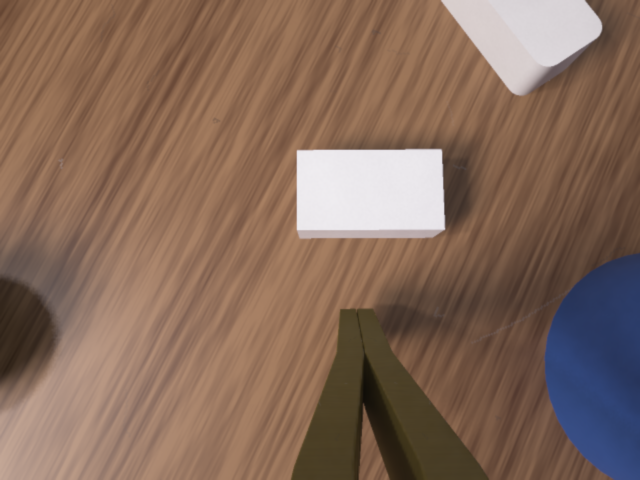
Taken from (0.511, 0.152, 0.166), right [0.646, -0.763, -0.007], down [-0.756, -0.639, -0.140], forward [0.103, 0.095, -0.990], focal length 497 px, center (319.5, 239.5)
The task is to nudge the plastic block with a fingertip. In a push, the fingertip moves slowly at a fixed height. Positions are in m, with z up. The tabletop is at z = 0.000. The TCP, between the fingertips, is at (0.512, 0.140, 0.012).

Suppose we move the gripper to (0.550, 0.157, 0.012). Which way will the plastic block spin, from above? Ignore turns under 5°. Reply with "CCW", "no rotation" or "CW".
CCW

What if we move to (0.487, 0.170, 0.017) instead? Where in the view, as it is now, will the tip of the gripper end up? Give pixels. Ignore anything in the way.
(226, 332)

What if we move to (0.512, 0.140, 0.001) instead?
(354, 331)

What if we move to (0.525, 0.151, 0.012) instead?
(355, 279)

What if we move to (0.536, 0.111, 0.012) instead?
(481, 336)

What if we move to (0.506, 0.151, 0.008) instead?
(316, 326)
